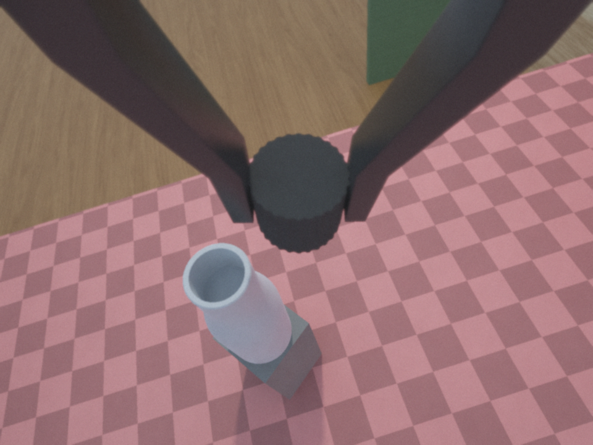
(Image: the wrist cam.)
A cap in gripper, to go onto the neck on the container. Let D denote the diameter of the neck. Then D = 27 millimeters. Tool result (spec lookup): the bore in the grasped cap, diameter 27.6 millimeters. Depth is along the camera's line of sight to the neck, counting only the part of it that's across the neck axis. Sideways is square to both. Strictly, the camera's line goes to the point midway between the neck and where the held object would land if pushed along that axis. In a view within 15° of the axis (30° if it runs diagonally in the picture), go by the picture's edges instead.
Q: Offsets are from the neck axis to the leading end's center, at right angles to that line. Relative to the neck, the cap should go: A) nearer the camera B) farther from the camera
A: A

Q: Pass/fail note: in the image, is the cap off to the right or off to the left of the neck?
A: Off to the right

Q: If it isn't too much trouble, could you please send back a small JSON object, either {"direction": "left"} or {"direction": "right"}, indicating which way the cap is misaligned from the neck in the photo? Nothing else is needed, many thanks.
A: {"direction": "right"}

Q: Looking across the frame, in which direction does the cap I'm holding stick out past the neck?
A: To the right.

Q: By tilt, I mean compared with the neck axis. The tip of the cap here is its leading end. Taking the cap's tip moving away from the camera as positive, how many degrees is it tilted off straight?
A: 5°

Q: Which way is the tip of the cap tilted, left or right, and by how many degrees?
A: Left, 3 degrees

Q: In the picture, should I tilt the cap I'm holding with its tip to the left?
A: No
